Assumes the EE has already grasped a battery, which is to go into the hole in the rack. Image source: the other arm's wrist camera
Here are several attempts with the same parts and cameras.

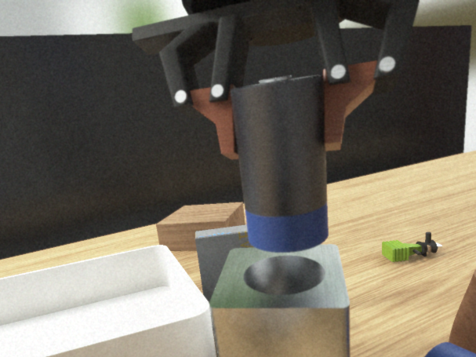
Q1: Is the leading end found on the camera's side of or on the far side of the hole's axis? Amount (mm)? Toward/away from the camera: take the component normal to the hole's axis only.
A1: 1.9 mm to the far side

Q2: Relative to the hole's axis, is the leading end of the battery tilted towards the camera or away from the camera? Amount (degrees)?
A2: 0 degrees
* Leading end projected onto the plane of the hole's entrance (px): (290, 270)
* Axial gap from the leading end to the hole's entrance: 16.5 mm

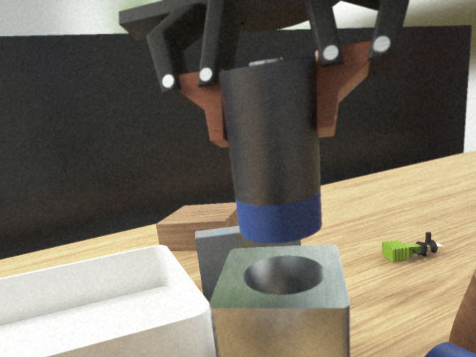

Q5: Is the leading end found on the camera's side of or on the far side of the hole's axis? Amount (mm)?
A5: 2.2 mm to the camera's side

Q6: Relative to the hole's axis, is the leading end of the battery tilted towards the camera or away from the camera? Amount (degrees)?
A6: 0 degrees
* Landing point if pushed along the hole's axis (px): (284, 275)
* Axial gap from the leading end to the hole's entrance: 22.6 mm

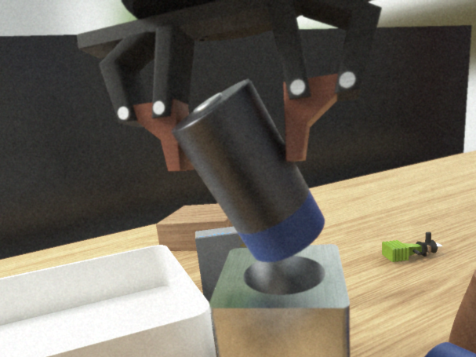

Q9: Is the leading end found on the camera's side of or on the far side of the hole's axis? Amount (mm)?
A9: 0.4 mm to the camera's side

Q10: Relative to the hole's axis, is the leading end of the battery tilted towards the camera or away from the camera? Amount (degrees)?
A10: 8 degrees away
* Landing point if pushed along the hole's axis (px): (290, 273)
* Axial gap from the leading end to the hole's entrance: 17.7 mm

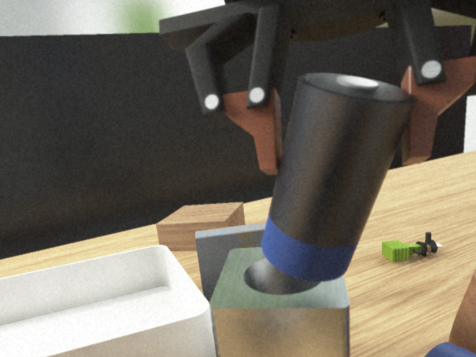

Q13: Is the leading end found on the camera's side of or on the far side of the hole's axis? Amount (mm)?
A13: 13.9 mm to the camera's side

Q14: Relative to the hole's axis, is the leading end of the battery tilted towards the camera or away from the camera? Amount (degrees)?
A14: 11 degrees away
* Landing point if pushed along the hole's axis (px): (306, 289)
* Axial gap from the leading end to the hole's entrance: 15.9 mm

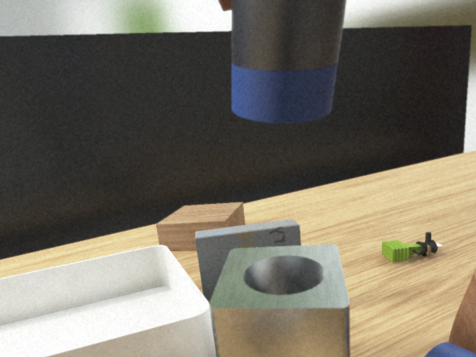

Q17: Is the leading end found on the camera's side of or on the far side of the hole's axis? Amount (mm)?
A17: 10.5 mm to the camera's side

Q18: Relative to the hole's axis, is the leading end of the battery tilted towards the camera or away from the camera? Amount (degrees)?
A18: 11 degrees away
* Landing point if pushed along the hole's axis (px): (293, 285)
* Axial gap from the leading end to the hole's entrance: 68.9 mm
